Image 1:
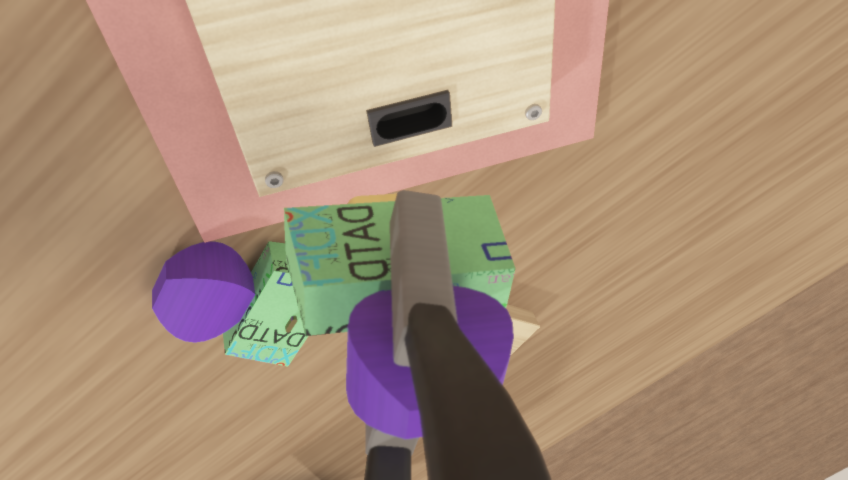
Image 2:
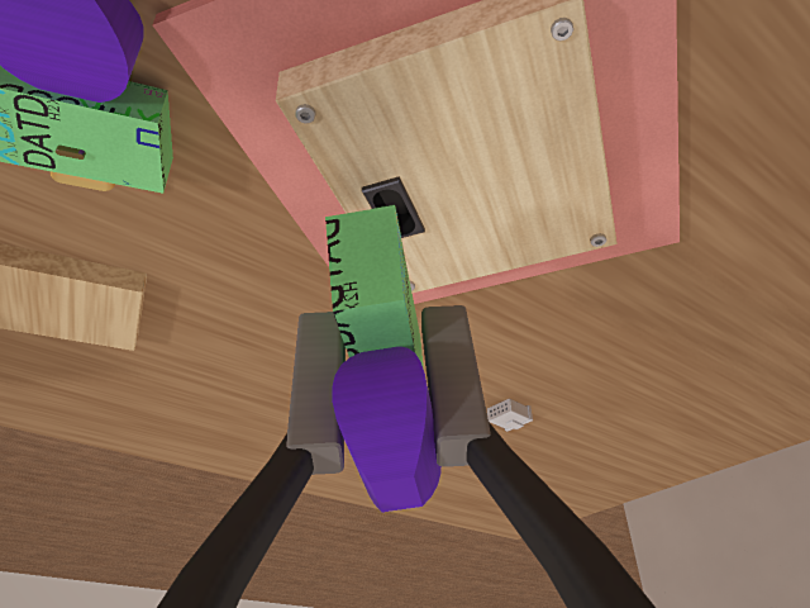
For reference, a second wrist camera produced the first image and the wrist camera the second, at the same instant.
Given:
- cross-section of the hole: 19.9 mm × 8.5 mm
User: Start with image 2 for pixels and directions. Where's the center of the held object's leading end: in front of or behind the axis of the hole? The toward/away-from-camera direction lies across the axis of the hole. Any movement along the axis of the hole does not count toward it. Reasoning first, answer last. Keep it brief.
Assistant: Image 2: tip at (375, 256), hole at (394, 213)
Image 1: tip at (381, 204), hole at (411, 121)
Let g be the gap along the axis, d the offset away from image 2's camera, and s the offset to the right in image 2
s ≈ -5.2 mm
In image 2 it looks 10.4 mm out along the axis: 0.72 g + 0.69 d + 0.01 s = 10.4
In image 1 it looks -15.0 mm across the axis (right is positive): 0.82 d + 0.57 s = -15.0
Solving: g = 28.6 mm, d = -14.7 mm
=> In front

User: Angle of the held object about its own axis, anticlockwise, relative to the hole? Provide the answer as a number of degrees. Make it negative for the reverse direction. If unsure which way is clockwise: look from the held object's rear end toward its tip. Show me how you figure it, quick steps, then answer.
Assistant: Across its tip, its midline runs from (364, 258) to (387, 254)
Matched to the hole, that would run from (365, 260) to (386, 253)
So it's rolled about 12° clockwise
=> -12

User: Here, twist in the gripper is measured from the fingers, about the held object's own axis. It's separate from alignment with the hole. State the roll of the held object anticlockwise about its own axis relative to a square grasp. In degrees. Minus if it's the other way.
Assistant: 7

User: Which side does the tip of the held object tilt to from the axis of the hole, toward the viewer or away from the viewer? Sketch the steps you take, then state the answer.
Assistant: If it were straight, the held object would be seen about 50° from end-on
It's seen about 46° from end-on
Its rear end leans 50 - 46 = 4° toward the viewer, so its tip points away from the viewer
=> Away

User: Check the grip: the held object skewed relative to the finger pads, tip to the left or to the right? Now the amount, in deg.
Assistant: 2° left

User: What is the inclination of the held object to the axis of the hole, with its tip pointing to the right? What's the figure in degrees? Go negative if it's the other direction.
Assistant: -4

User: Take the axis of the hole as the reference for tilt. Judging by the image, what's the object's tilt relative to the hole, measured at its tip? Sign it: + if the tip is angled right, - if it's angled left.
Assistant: -4°
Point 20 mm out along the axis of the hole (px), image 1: (433, 166)
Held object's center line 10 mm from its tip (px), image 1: (389, 230)
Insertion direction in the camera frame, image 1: [-0.28, -0.68, 0.67]
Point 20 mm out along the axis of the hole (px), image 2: (396, 266)
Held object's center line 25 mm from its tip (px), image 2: (383, 337)
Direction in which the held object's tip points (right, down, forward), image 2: [-0.09, -0.76, 0.64]
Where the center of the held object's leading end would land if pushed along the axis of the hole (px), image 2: (375, 176)
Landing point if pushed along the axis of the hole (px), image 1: (355, 134)

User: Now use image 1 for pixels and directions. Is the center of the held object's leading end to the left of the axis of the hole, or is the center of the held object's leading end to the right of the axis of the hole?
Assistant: Left

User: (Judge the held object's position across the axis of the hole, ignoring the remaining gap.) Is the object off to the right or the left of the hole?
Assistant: It's off to the left.
